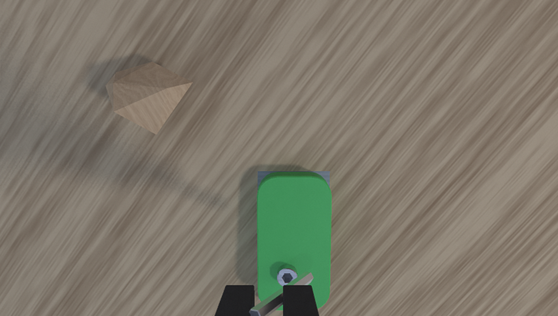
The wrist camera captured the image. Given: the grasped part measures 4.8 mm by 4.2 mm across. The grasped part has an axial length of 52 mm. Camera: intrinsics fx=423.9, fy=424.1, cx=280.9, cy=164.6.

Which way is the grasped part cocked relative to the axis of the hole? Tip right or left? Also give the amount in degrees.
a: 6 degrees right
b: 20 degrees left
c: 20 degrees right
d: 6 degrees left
c

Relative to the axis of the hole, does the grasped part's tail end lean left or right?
left

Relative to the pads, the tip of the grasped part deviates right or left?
right
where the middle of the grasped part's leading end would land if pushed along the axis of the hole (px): [303, 246]
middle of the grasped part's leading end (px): [308, 276]

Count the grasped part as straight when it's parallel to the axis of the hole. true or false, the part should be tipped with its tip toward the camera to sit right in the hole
true

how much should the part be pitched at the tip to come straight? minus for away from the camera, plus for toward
+12°
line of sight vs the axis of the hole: 24 degrees

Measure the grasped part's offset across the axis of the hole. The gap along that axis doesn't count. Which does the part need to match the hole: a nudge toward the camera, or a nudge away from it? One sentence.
It needs a nudge away from the camera.

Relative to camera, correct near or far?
Far
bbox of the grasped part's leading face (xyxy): [302, 271, 313, 282]
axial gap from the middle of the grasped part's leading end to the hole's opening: 35.6 mm
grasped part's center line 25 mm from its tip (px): [286, 292]
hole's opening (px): [287, 278]
